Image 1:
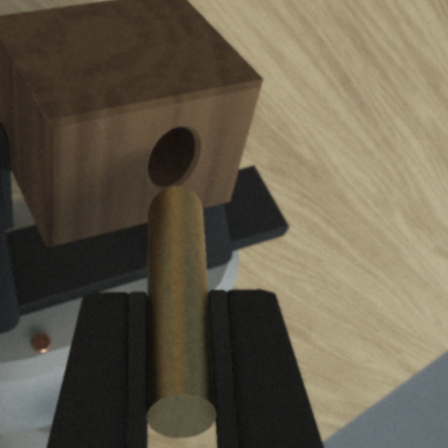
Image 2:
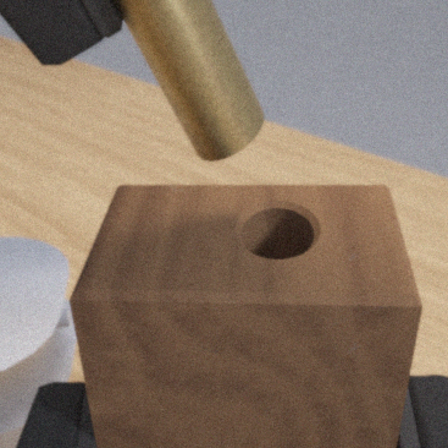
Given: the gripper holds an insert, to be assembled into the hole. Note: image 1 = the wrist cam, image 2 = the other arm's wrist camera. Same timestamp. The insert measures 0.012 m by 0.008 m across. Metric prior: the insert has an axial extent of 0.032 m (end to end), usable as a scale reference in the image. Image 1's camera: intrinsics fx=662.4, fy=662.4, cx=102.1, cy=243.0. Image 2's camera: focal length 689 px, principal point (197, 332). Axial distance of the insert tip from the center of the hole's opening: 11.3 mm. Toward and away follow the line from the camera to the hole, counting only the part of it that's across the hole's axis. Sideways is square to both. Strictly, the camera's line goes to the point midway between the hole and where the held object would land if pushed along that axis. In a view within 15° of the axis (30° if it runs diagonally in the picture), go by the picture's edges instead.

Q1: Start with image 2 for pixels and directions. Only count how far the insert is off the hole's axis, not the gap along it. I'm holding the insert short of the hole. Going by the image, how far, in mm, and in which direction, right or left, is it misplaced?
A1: 5.3 mm, left
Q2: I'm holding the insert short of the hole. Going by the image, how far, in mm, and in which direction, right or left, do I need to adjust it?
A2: 5.3 mm, right
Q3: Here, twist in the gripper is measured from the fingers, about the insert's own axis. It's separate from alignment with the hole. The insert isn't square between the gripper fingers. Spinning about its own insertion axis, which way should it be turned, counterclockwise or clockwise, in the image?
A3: counterclockwise
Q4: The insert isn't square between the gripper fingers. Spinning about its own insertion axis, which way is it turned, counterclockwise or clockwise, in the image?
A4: clockwise
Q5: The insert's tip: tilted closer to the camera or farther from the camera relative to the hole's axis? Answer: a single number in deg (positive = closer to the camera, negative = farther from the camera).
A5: -3
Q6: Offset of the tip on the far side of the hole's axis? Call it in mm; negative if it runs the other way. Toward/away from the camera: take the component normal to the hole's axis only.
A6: 0.3
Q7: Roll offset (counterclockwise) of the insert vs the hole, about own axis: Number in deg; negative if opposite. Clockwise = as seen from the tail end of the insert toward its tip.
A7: 5
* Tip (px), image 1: (174, 214)
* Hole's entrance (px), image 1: (173, 160)
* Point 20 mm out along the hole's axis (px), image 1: (235, 248)
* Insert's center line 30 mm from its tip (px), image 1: (180, 404)
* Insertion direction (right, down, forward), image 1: [-0.37, -0.69, 0.61]
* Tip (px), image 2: (229, 131)
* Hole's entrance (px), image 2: (277, 228)
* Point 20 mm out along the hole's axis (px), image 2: (283, 44)
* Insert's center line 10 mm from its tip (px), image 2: (185, 43)
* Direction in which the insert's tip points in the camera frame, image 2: [0.46, 0.69, 0.56]
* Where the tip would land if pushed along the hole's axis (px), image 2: (230, 227)
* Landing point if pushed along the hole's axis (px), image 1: (143, 166)
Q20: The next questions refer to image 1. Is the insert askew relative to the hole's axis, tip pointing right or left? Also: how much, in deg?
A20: Right, 23°
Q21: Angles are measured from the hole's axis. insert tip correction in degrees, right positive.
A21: -23
